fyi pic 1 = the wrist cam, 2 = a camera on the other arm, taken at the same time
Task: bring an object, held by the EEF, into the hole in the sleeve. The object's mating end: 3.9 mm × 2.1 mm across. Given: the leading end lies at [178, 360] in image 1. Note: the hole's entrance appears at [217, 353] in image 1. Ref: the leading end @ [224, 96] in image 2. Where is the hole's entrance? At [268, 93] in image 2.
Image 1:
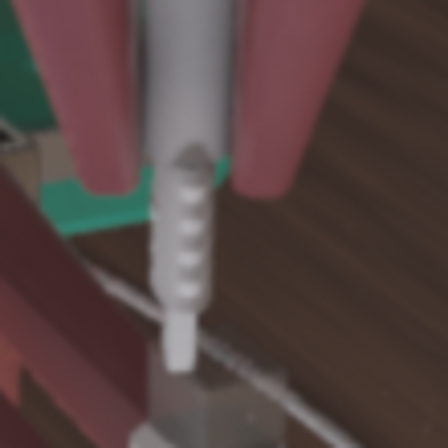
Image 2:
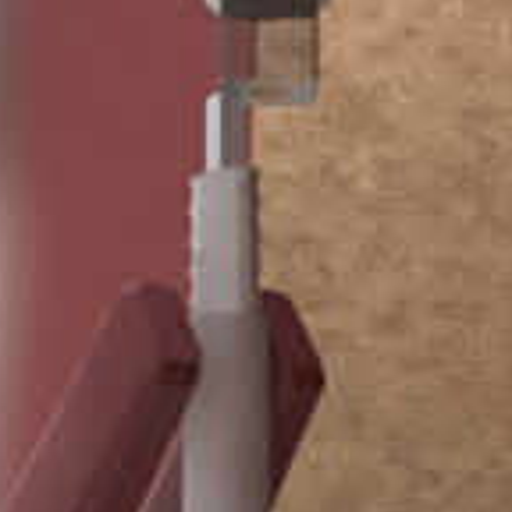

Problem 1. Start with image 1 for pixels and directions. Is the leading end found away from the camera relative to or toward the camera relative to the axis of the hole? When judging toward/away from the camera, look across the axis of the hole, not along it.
toward
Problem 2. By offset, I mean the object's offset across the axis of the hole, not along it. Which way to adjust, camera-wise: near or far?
Far.
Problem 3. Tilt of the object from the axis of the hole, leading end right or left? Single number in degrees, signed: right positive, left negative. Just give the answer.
-0.8
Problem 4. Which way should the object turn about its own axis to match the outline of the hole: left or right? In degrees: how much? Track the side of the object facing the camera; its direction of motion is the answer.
Unclear from this view: probably between 11.0° right and 45.0° right. A closer look or another angle would help.
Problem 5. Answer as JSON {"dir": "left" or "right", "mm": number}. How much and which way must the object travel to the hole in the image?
{"dir": "right", "mm": 3.1}
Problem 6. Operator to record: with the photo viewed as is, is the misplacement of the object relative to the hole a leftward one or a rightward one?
Leftward
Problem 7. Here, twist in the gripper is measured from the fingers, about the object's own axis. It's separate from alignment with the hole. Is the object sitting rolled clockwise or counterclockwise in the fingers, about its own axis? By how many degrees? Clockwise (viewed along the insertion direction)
Hard to tell from this view: probably between 22.0° clockwise and 12.0° counterclockwise. I'd look again from closer, or from another side.
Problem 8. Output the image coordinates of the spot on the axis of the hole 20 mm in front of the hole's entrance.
[223, 117]
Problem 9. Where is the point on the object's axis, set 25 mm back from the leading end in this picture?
[187, 59]
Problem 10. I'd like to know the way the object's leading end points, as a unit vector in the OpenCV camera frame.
[-0.03, 0.94, 0.33]
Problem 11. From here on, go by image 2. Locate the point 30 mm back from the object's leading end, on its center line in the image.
[226, 460]
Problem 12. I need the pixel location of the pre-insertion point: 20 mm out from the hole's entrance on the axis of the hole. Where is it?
[269, 335]
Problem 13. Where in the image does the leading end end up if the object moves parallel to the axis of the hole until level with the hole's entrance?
[224, 94]
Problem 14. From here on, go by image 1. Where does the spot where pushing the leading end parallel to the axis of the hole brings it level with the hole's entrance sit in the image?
[178, 362]
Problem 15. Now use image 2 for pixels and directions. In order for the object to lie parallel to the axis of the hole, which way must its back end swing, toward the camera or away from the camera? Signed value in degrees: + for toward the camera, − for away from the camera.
0.9
